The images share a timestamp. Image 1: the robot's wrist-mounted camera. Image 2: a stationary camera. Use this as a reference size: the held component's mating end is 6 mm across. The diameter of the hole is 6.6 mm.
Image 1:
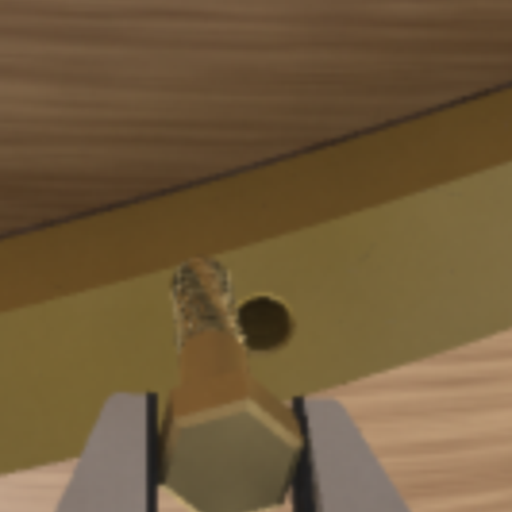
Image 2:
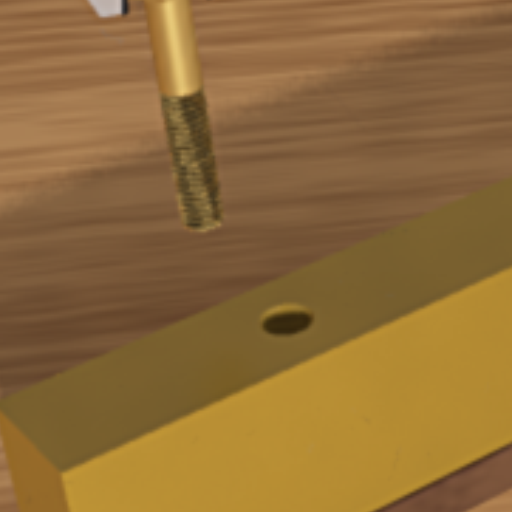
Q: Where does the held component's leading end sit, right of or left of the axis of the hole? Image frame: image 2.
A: Left
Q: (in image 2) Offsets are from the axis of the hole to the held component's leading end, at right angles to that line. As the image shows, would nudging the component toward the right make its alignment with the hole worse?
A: No
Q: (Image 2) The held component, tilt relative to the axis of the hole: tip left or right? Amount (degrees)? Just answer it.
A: 0°
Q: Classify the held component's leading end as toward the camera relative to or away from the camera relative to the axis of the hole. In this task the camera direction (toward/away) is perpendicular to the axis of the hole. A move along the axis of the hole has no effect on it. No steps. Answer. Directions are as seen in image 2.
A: Away
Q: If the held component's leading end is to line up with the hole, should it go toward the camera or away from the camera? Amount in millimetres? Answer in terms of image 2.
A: 8 mm toward
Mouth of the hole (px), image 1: [261, 325]
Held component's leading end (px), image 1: [200, 283]
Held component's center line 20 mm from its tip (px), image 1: [212, 360]
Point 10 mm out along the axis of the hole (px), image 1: [271, 359]
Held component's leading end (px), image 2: [202, 220]
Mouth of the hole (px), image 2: [286, 319]
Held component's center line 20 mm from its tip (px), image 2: [180, 86]
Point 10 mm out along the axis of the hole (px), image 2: [278, 256]
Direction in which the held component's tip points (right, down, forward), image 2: [0.11, 0.79, 0.61]
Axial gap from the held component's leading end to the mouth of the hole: 12 mm
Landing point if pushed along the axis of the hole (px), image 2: [214, 297]
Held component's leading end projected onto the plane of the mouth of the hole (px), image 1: [193, 245]
